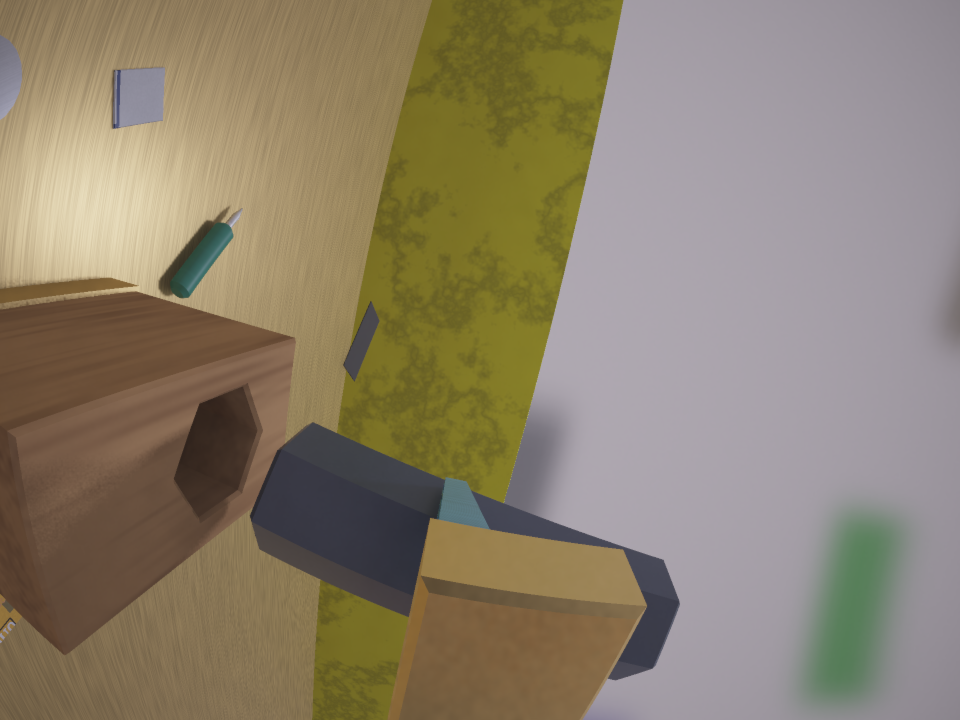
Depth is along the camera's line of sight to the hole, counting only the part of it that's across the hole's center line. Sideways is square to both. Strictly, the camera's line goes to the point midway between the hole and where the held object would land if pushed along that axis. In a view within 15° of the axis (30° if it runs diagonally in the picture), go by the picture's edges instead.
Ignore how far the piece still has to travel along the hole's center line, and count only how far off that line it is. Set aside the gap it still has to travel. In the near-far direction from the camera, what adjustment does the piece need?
Move it nearer the camera.
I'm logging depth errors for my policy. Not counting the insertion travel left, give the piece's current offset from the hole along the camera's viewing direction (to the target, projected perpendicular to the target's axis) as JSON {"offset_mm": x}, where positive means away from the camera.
{"offset_mm": 4.7}
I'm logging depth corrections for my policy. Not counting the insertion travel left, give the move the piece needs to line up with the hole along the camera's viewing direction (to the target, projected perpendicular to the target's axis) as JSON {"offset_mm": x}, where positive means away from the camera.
{"offset_mm": -4.7}
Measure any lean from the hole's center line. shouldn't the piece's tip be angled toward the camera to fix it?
no
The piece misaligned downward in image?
Yes
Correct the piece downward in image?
No
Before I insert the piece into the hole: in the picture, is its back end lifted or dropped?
Dropped
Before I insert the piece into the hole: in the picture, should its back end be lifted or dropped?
Lifted
